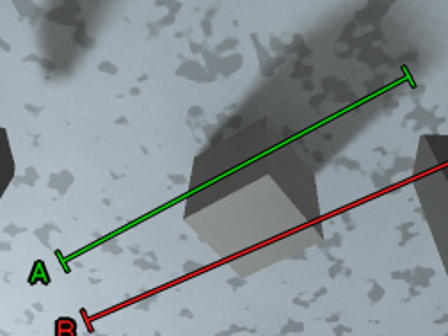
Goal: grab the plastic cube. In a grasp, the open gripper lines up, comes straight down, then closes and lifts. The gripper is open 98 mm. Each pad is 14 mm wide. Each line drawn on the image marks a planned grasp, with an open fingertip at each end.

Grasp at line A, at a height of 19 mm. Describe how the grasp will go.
It's held firmly, and lifts cleanly.
